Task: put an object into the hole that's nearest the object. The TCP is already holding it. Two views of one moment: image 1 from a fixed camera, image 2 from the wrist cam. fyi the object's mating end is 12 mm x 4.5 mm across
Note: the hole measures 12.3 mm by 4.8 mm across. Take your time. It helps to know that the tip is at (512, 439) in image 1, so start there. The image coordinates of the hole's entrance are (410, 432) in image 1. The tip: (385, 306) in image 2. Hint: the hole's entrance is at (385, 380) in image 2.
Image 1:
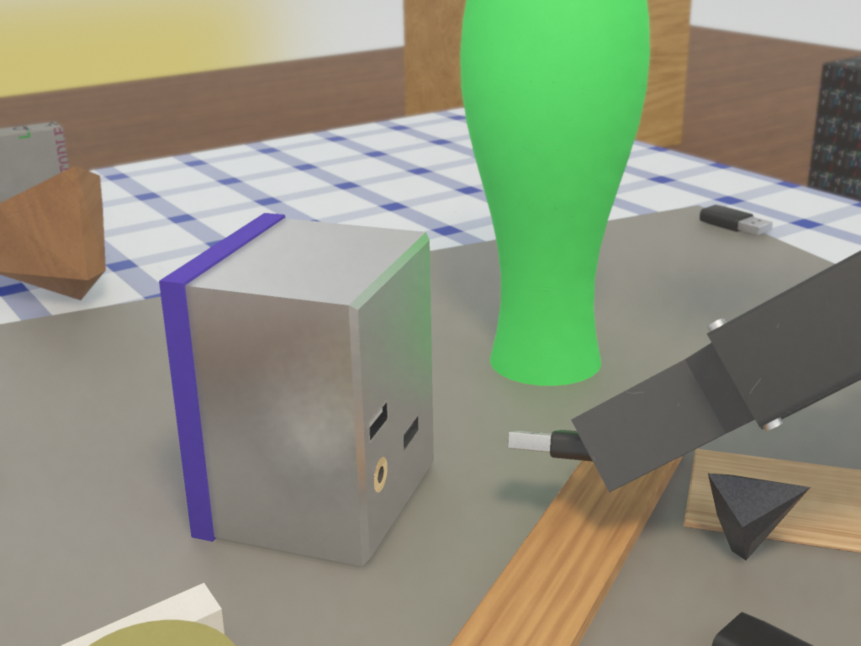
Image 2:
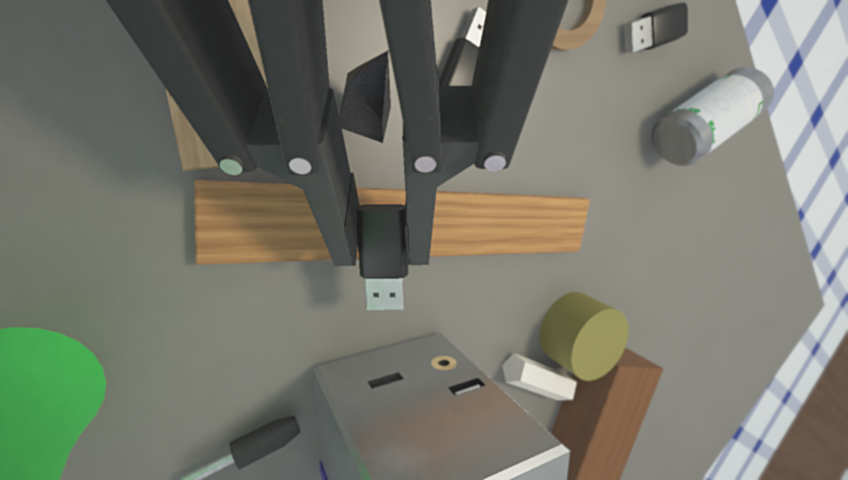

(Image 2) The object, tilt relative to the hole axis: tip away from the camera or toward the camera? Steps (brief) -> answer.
Tip at (385, 306)
30 mm back along its center line: (382, 221)
If it were straight, that would be at (382, 219)
The difference has a component of 1.4 px toward the camera
At about 0.82 px/mm, that's 1.4 / 0.82 = 1.7 mm
Its tail end leans asin(1.7 / 30) = 3° that way, so its tip points away from the camera
=> away

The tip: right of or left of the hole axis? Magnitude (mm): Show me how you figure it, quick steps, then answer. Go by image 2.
Tip at (385, 306), hole at (385, 380)
Gap along the axis ≈ 30.2 mm
Pushed straight in, it lands at (388, 384)
Its miss has a component of 2.7 px right
Scale that way ≈ 2.83 px/mm
Offset = 2.7 / 2.83 = 1.0 mm
=> right, 1.0 mm

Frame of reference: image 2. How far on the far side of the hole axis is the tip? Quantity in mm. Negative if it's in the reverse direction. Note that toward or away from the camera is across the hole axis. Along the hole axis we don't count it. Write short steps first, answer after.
Image 2: tip at (385, 306), hole at (385, 380)
Image 1: tip at (512, 439), hole at (410, 432)
Let g be the gap along the axis, d the offset away from image 2's camera, and s the offset to the right in image 2
s ≈ 1.0 mm
In image 2 it looks 23.2 mm out along the axis: 0.82 g + 0.57 d = 23.2
In image 1 it looks -2.5 mm across the axis (down is positive): 0.98 d + 0.18 s = -2.5
Solving: g = 30.2 mm, d = -2.7 mm
=> -2.7

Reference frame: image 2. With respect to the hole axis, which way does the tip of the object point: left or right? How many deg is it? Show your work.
Tip at (385, 306)
30 mm back along its center line: (382, 221)
If it were straight, that would be at (382, 219)
The difference has a component of 0.1 px left
At about 3.25 px/mm, that's 0.1 / 3.25 = 0.0 mm
Its tail end leans asin(0.0 / 30) = 0° that way
=> 0 deg

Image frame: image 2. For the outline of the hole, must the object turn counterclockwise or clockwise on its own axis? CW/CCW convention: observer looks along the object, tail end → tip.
counterclockwise

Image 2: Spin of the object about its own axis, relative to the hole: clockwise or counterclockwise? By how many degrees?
clockwise, 27 deg
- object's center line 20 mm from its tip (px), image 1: (584, 445)
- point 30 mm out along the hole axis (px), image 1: (511, 448)
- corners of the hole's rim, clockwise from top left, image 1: (417, 415), (418, 430), (403, 450), (403, 435)
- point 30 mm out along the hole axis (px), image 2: (382, 304)
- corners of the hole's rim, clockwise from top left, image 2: (367, 381), (398, 372), (404, 379), (371, 389)
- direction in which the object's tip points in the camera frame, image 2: [0.00, 0.94, 0.35]
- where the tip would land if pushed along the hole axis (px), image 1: (410, 423)

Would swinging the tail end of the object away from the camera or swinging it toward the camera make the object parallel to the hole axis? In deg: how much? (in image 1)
away, 1 deg
